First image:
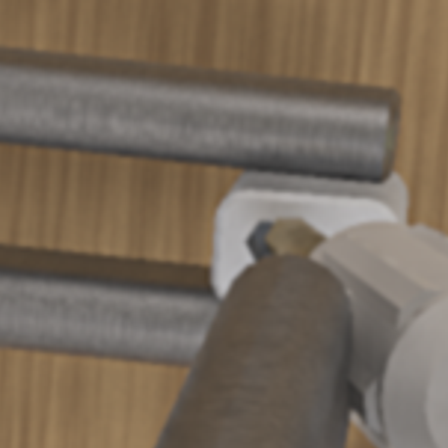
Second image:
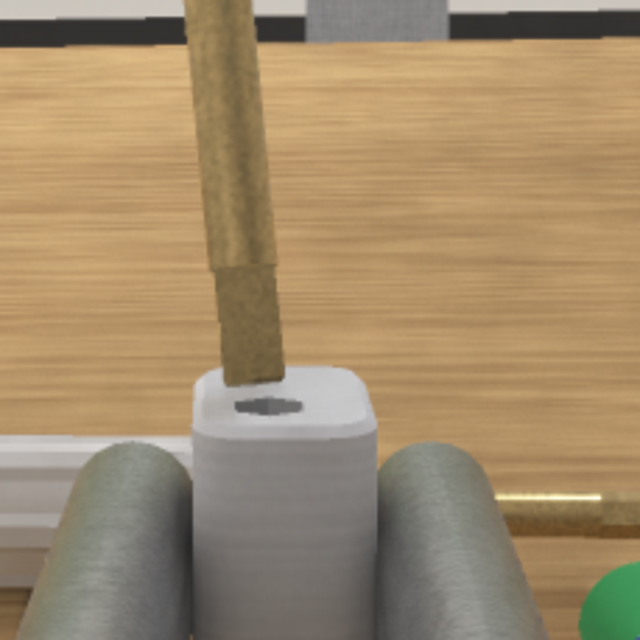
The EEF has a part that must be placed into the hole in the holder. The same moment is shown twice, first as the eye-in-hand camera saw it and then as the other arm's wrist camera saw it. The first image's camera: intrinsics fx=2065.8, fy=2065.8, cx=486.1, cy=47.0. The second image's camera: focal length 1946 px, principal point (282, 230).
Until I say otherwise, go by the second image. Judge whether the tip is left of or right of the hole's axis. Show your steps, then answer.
Tip at (254, 384), hole at (269, 406)
Gap along the axis ≈ 1.4 mm
Pushed straight in, it lands at (254, 400)
Its miss has a component of 14.7 px left
Scale that way ≈ 11.69 px/mm
Offset = 14.7 / 11.69 = 1.3 mm
=> left

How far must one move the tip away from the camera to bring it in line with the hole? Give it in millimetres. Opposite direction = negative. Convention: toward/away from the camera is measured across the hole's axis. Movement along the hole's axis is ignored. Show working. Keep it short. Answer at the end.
The second image: tip at (254, 384), hole at (269, 406)
The first image: tip at (287, 238), hole at (270, 244)
Let g be the gap along the axis, d the offset away from the second image's camera, and s the offset to the right in the second image
s ≈ -1.3 mm
In the second image it looks 1.9 mm out along the axis: 0.97 g + 0.24 d = 1.9
In the first image it looks 1.6 mm across the axis (right is positive): 0.93 d + 0.37 s = 1.6
Solving: g = 1.4 mm, d = 2.2 mm
=> -2.2

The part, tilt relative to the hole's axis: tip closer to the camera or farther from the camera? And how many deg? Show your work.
If it were straight, the part would be seen about 77° from end-on
It's seen about 92° from end-on
Its back end leans 92 - 77 = 15° farther from the camera, so its tip points closer to the camera
=> closer, 15°
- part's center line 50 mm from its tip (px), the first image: (374, 306)
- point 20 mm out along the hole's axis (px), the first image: (251, 281)
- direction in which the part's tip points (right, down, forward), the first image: [-0.27, -0.05, 0.96]
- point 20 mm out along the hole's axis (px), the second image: (269, 171)
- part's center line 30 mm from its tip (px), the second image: (221, 42)
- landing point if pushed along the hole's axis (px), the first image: (289, 236)

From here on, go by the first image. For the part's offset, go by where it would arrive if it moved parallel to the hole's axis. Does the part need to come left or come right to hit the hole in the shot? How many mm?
Left, 2.3 mm

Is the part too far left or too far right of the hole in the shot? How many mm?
Right, 2.3 mm
